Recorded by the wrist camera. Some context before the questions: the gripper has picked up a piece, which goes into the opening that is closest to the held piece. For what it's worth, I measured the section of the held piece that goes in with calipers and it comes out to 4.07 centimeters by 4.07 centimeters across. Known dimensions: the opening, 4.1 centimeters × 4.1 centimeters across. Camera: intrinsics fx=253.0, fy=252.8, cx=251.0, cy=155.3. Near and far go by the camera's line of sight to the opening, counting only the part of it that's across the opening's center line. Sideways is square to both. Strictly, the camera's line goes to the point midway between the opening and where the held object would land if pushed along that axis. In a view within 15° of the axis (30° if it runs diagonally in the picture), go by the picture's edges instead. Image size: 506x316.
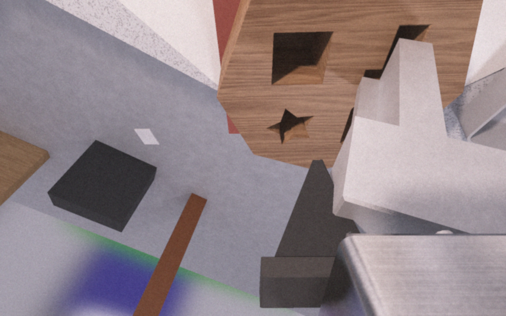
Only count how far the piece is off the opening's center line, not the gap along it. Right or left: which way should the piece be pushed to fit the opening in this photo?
It should be pushed to the right.

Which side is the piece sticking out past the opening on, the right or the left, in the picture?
left

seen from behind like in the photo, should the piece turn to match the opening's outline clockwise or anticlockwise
anticlockwise

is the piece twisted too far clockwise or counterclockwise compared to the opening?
clockwise

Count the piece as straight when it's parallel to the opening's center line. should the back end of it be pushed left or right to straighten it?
right

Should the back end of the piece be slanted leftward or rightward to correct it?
It should be slanted rightward.
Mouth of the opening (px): [401, 58]
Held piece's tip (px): [399, 70]
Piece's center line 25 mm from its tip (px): [399, 93]
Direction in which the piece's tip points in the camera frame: [0.34, -0.74, 0.58]
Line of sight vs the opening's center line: 39°
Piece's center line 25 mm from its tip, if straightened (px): [416, 92]
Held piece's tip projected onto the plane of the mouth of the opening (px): [393, 62]
